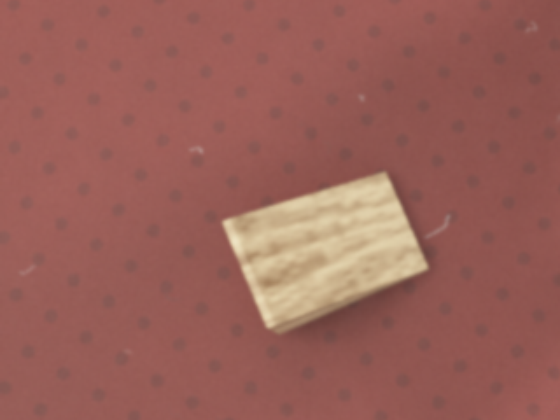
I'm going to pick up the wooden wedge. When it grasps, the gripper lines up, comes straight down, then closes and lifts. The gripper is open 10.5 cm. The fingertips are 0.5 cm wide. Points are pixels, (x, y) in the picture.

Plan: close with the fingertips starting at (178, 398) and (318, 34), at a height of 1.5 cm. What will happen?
It slips out as the fingers close.
